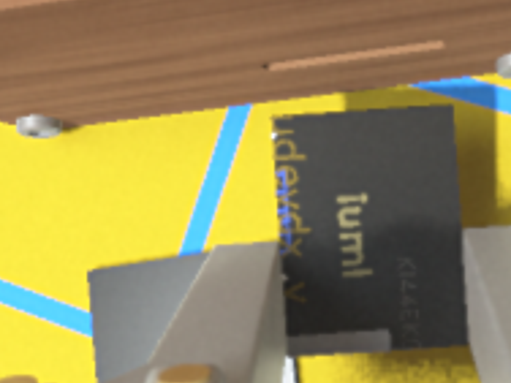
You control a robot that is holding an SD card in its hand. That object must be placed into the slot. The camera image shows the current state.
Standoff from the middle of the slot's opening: 8 mm
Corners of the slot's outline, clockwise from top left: (260, 65), (441, 40), (445, 47), (267, 71)
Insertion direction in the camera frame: [-0.07, -0.99, 0.10]
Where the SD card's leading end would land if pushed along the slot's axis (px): (358, 54)
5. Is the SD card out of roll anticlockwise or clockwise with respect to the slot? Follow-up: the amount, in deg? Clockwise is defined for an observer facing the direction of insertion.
Clockwise, 13°
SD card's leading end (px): (362, 110)
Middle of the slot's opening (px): (352, 56)
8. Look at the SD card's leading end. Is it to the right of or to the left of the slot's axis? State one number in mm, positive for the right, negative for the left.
1
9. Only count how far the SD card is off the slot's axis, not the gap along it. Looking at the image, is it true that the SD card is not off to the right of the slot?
No
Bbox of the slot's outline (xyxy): [260, 40, 445, 71]
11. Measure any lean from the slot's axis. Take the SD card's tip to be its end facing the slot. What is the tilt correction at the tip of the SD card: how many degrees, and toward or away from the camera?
6° away from the camera
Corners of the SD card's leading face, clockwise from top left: (270, 115), (453, 103), (451, 105), (272, 117)
